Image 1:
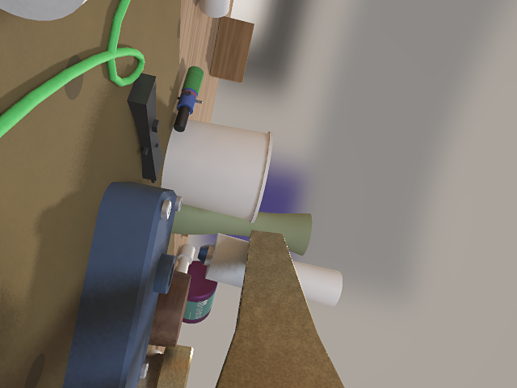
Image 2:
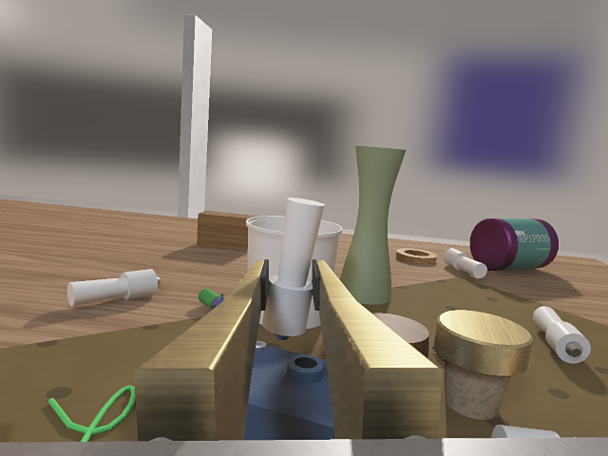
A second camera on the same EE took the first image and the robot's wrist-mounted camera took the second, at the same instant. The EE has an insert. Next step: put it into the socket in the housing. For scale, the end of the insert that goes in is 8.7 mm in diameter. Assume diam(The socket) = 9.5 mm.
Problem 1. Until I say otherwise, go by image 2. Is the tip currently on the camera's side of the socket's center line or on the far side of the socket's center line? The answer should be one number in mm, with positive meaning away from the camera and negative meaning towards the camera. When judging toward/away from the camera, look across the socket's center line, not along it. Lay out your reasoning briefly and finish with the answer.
Image 2: tip at (281, 337), socket at (305, 362)
Image 1: tip at (199, 252), socket at (171, 274)
Let g be the gap along the axis, d the offset away from image 2's camera, and s the offset to the right in image 2
s ≈ -10.8 mm
In image 2 it looks 8.9 mm out along the axis: 0.89 g + 0.46 d + 0.01 s = 8.9
In image 1 it looks -10.4 mm across the axis (down is positive): -0.55 d + 0.83 s = -10.4
Solving: g = 8.8 mm, d = 2.6 mm
Answer: 2.6
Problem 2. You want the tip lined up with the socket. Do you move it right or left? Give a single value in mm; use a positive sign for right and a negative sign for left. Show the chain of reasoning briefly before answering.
Tip at (281, 337), socket at (305, 362)
Gap along the axis ≈ 8.9 mm
Pushed straight in, it lands at (280, 357)
Its miss has a component of 26.0 px left
Scale that way ≈ 2.41 px/mm
Offset = 26.0 / 2.41 = 10.8 mm
Answer: 10.8
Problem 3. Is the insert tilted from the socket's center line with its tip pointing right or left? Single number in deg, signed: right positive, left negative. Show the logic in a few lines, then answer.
Tip at (281, 337)
50 mm back along its center line: (302, 220)
If it were straight, that would be at (291, 219)
The difference has a component of 11.5 px right
At about 2.53 px/mm, that's 11.5 / 2.53 = 4.5 mm
Its tail end leans asin(4.5 / 50) = 5° that way, so its tip points left
Answer: -5
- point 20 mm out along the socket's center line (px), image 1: (221, 283)
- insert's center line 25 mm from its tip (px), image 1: (259, 268)
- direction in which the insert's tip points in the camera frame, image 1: [-0.95, -0.28, -0.12]
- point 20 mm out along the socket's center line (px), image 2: (310, 316)
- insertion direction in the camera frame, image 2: [-0.08, 0.98, 0.18]
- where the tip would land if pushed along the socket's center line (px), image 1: (176, 247)
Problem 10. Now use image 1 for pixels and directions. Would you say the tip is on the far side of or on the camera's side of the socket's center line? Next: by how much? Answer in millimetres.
3.5 mm to the camera's side
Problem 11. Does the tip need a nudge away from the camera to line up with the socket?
yes
